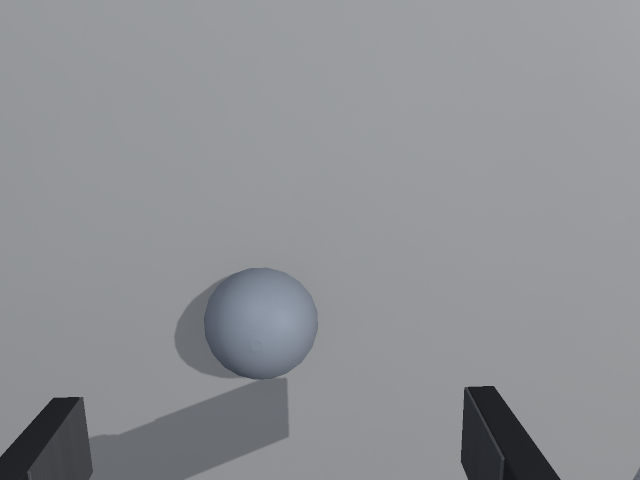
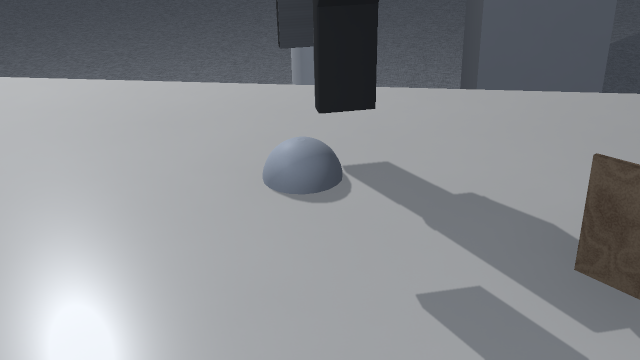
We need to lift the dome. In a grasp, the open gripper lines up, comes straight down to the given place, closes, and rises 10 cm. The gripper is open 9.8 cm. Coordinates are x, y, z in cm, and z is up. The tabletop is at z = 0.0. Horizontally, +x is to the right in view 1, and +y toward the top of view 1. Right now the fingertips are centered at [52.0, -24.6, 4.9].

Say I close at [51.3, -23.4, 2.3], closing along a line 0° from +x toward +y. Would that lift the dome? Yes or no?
No
